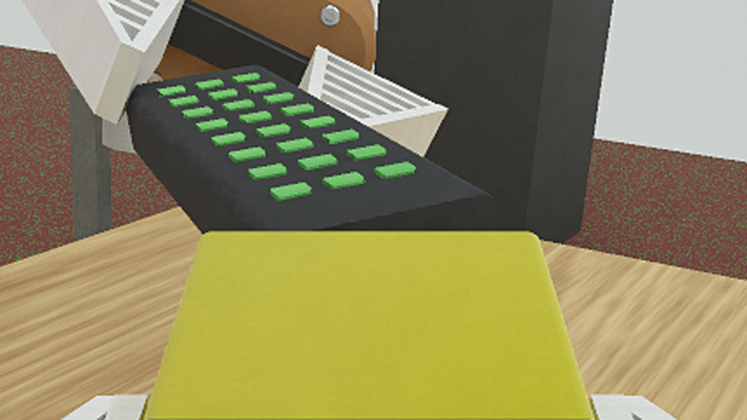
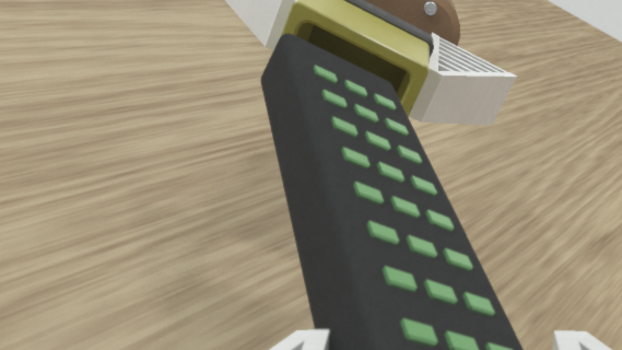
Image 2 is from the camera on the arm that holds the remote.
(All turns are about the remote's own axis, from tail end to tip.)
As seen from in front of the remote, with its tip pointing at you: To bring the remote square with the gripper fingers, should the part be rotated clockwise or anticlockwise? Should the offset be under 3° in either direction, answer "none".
clockwise

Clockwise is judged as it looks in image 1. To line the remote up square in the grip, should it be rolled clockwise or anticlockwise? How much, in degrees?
clockwise, 33°

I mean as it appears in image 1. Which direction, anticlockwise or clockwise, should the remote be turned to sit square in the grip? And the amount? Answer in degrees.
clockwise, 33°

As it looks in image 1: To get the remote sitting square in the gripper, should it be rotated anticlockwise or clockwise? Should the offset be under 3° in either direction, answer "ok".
clockwise
